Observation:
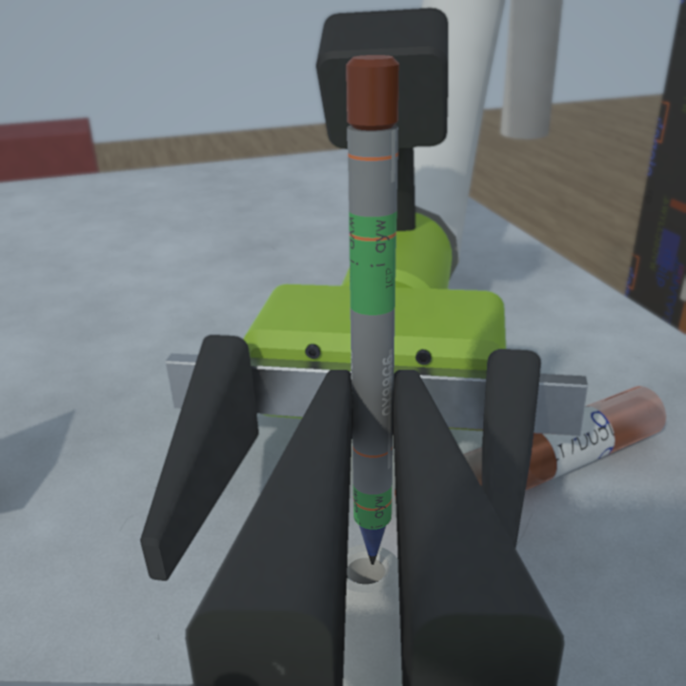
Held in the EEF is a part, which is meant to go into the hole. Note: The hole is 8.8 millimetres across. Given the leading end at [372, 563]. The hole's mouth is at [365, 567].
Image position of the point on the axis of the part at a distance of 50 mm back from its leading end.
[372, 370]
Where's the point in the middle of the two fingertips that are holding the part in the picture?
[372, 396]
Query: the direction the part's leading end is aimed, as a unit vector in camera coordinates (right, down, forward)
[0.02, 0.89, 0.46]
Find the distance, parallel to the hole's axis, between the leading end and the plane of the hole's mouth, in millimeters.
2 mm
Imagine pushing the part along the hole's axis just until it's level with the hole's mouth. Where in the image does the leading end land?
[372, 570]
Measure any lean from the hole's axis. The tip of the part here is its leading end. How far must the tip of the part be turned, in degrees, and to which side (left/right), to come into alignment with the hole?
2 degrees, right
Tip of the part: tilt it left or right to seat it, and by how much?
Right by 2°
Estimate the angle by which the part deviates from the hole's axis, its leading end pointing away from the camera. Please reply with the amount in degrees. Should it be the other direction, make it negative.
3
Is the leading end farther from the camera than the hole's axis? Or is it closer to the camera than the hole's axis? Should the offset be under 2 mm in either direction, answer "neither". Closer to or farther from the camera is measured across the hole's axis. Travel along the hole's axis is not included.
neither
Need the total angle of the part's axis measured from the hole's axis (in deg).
3°
